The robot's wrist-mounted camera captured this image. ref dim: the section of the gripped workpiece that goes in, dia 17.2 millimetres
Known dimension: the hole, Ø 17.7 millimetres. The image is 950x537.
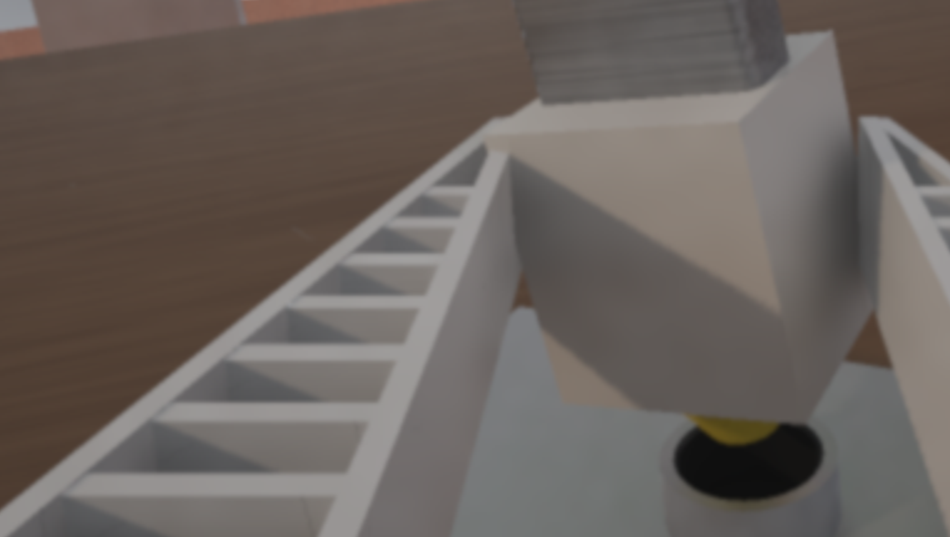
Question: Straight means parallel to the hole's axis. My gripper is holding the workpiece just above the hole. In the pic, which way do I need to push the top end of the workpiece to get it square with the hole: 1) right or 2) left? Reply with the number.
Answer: 1
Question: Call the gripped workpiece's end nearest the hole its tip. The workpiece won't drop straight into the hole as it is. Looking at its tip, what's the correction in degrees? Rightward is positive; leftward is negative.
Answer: -7.7°
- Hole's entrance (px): (748, 453)
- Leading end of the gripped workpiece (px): (745, 421)
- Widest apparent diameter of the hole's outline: 141 px
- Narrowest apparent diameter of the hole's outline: 84 px
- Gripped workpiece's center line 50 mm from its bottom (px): (652, 39)
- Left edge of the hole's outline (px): (678, 458)
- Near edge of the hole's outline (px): (751, 497)
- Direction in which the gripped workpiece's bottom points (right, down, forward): [0.22, 0.92, 0.31]
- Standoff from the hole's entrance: 4.5 mm
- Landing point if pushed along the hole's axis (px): (747, 452)
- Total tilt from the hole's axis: 7.7°
